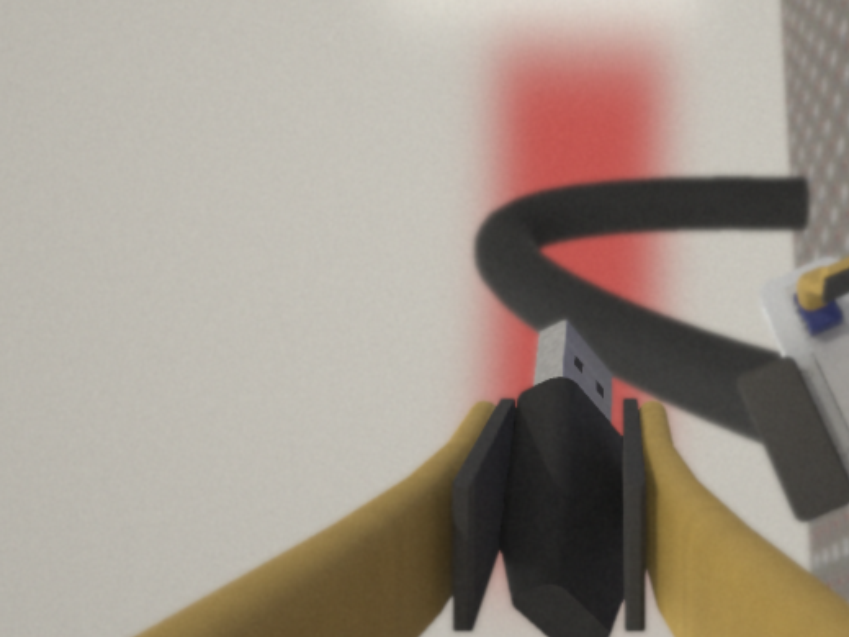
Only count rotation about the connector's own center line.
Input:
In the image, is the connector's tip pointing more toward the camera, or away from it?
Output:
away

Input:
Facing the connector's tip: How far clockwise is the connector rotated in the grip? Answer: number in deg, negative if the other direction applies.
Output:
31
